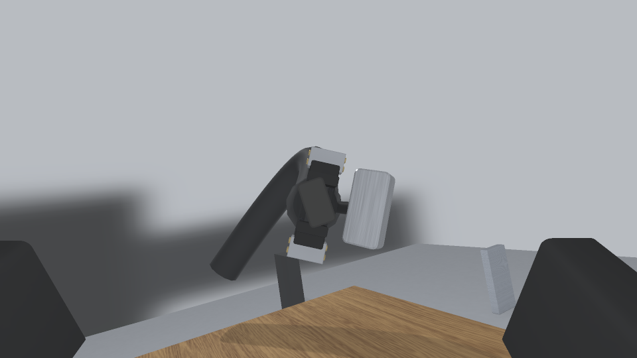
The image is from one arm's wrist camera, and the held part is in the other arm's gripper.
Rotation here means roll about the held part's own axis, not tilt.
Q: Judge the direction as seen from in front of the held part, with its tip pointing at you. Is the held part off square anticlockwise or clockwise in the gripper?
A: anticlockwise
